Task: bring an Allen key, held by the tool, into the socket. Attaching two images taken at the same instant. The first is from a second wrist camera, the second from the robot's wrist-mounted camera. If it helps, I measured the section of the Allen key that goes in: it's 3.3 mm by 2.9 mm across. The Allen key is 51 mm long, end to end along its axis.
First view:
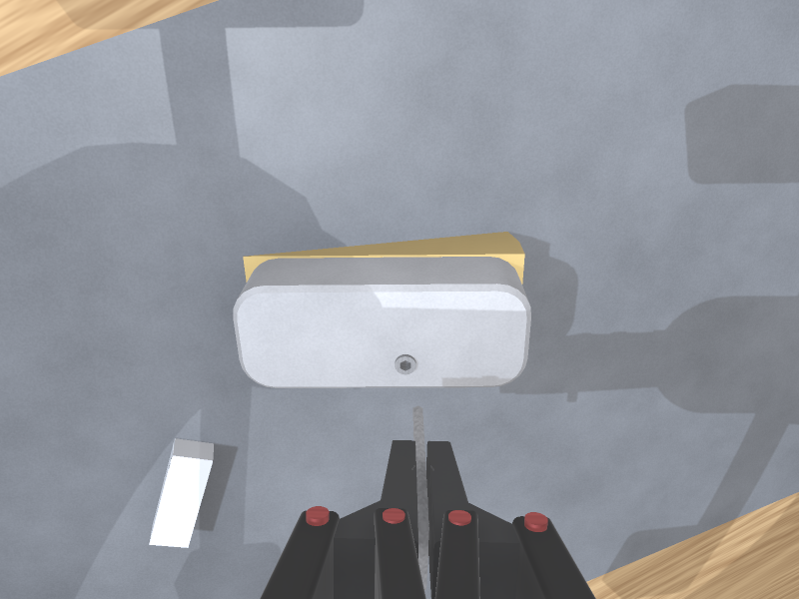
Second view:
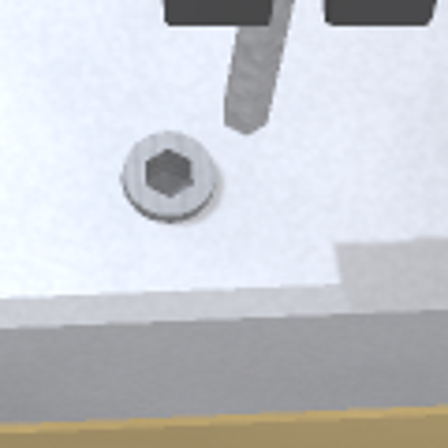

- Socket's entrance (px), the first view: (405, 365)
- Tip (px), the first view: (417, 409)
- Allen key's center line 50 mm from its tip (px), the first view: (423, 535)
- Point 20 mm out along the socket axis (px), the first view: (405, 401)
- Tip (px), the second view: (244, 115)
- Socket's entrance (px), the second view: (169, 173)
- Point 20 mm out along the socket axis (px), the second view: (186, 52)
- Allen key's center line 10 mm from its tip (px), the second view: (259, 43)
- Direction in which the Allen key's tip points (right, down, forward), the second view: [-0.03, 0.41, 0.91]
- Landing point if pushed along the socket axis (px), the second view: (223, 221)
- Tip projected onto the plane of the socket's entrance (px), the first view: (417, 376)

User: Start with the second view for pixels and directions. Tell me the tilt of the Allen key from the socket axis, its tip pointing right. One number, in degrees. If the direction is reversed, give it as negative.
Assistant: 0

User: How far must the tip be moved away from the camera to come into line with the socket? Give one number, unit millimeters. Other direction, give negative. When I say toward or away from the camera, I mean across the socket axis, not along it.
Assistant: 3

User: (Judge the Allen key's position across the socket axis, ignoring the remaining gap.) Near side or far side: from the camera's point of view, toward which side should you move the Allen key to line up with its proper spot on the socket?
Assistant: Far side
